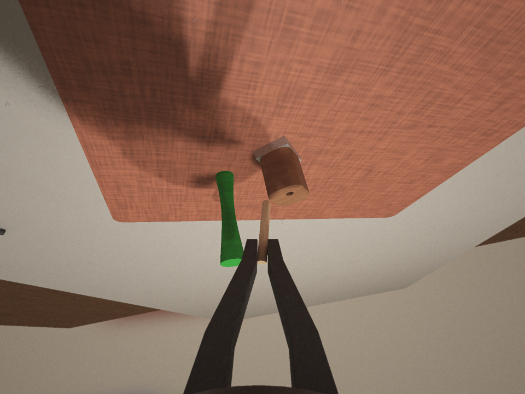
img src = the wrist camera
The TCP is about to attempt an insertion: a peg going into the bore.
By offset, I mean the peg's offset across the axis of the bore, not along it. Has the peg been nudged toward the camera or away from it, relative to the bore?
Toward it
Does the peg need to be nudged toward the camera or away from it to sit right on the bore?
Away from it
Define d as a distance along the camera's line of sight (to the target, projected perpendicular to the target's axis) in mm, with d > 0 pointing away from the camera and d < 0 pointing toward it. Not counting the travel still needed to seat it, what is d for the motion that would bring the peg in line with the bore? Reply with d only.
20.9
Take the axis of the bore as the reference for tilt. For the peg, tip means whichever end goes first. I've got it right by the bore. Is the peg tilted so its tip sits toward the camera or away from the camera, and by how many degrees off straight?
Tip away from the camera, 11°
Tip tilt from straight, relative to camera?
11° away from the camera.
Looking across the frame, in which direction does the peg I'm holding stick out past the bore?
To the left.
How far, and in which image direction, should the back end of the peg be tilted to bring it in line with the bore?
14° to the right
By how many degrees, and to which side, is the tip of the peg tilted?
14° to the right
